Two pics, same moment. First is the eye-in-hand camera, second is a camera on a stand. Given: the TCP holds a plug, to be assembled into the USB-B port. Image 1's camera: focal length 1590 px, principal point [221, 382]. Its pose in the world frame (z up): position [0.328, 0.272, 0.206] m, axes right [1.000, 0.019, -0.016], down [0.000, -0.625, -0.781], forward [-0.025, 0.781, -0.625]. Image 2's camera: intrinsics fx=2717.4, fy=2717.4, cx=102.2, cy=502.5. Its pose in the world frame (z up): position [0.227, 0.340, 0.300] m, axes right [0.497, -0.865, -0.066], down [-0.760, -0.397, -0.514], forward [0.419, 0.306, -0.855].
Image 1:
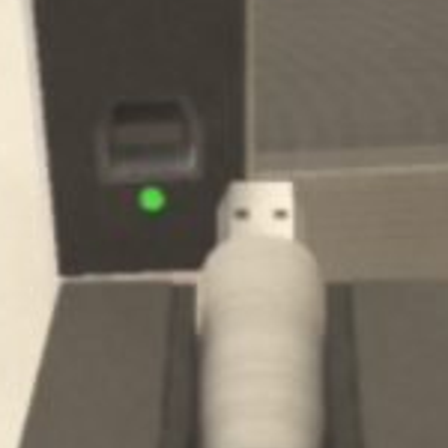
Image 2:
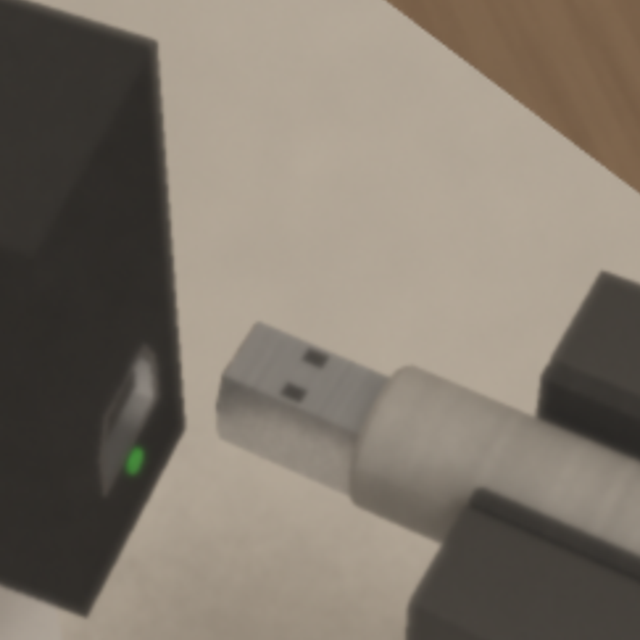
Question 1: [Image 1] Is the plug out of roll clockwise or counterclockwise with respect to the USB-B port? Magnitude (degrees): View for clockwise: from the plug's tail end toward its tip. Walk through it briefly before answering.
Across its tip, its midline runs from [218, 214] to [303, 214]
Matched to the USB-B port, that would run from [218, 214] to [303, 214]
So it's rolled about 0°
Final answer: 0°
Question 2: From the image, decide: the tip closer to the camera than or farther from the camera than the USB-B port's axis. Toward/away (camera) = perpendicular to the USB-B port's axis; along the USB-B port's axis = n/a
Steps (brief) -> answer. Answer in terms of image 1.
Image 1: tip at [261, 214], USB-B port at [149, 138]
Image 2: tip at [239, 373], USB-B port at [127, 413]
Let g be the gap along the axis, d the offset away from image 1's camera, and s the offset to the right in image 1
s ≈ 9.7 mm
In image 1 it looks 7.7 mm out along the axis: 0.5 g + 0.87 d - 0.06 s = 7.7
In image 2 it looks 7.2 mm out along the axis: 0.96 g + 0.25 d + 0.11 s = 7.2
Solving: g = 4.6 mm, d = 6.9 mm
Final answer: farther
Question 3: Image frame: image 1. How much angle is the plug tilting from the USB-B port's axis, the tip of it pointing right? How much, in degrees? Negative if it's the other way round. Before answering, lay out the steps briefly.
Tip at [261, 214]
30 mm back along its center line: [261, 418]
If it were straight, that would be at [294, 417]
The difference has a component of 33.0 px left
At about 12.57 px/mm, that's 33.0 / 12.57 = 2.6 mm
Its tail end leans asin(2.6 / 30) = 5° that way, so its tip points right
Final answer: 5
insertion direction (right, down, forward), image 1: [-0.07, -0.62, 0.78]
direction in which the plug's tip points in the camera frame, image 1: [0.02, -0.63, 0.78]
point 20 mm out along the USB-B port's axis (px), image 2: [377, 502]
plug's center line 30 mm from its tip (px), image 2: [595, 528]
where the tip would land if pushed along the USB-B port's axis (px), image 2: [186, 354]
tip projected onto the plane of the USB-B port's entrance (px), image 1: [257, 188]
